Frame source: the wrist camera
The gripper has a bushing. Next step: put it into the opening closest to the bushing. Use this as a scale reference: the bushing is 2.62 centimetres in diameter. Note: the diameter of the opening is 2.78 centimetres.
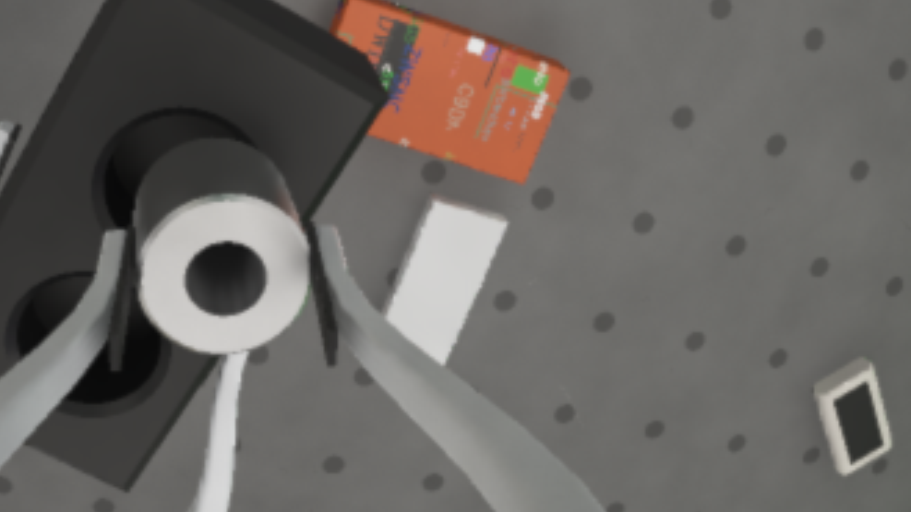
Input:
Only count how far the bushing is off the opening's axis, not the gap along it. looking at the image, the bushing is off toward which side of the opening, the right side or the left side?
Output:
the right side
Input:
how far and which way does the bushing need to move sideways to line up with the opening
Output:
5.6 mm left
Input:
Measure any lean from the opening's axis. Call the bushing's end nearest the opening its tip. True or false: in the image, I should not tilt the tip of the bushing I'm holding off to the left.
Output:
True
